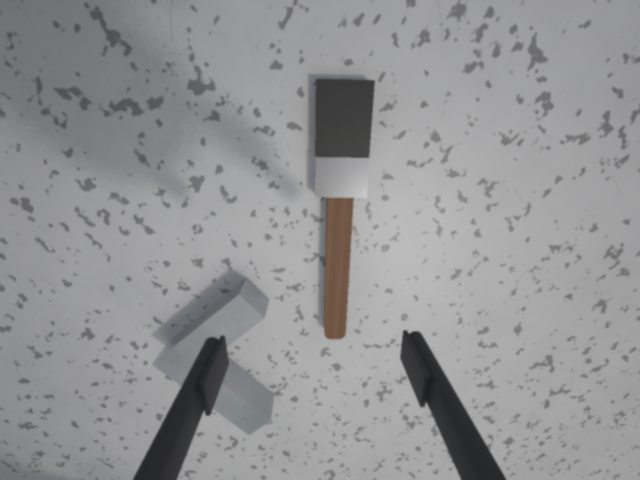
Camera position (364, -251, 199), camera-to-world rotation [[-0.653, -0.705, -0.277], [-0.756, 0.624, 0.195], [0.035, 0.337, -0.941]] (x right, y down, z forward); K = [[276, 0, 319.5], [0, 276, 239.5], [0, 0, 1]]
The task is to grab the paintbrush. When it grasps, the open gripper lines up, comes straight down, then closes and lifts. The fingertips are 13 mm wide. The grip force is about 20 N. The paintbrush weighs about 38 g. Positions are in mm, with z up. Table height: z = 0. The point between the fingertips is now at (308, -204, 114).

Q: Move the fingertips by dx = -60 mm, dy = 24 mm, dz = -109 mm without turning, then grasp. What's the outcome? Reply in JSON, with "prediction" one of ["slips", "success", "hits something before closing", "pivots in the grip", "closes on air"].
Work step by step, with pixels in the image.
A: Open fingertips: (298, 315) and (378, 313)
Their height above the table: 5 mm
Way in: clear.
The fingers overlap it by 7 mm from their tips.
Width at the pads: 17 mm
Once gripped, the pads press on it head-on.
Weight: about 38 g
Center of mass: (339, 208), 90 mm horizontally from the middle of where it's gripped
The pads can hold that.
Answer: {"prediction": "success"}

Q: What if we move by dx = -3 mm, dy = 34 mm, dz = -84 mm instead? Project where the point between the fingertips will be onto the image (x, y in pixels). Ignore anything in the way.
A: (278, 291)

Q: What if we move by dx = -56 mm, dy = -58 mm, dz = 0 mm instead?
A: (518, 352)
